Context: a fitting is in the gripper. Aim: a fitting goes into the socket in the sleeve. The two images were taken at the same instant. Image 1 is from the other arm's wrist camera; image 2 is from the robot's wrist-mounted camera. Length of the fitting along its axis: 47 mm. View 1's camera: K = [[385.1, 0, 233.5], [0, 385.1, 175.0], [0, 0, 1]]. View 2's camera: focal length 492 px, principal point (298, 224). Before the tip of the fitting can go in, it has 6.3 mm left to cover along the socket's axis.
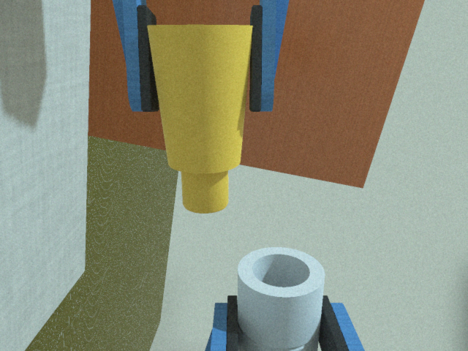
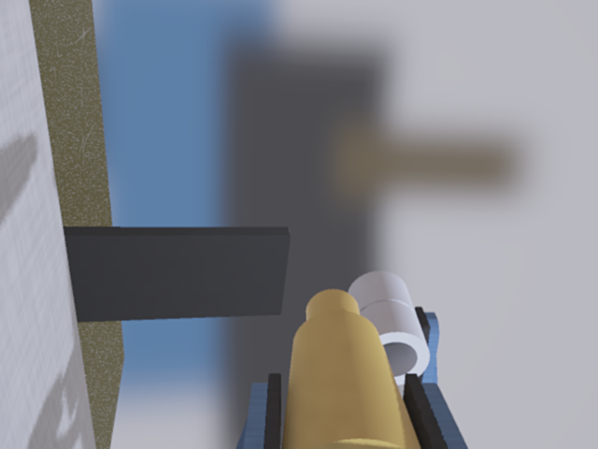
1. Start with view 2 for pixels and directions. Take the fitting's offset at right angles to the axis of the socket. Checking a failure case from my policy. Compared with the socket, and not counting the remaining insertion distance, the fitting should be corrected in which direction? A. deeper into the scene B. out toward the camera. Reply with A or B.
A

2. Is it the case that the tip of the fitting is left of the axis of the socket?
Yes

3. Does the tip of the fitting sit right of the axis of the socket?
No
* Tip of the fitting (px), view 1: (205, 204)
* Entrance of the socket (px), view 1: (280, 269)
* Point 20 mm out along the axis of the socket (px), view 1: (284, 189)
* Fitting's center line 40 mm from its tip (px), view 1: (201, 54)
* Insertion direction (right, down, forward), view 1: [0.00, 0.94, 0.35]
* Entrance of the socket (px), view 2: (393, 359)
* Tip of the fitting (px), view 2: (332, 309)
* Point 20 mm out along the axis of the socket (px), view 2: (409, 419)
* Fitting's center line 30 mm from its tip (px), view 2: (343, 408)
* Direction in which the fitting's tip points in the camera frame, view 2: [-0.02, -0.48, 0.88]
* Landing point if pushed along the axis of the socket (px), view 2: (330, 294)
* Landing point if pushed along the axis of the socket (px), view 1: (206, 224)
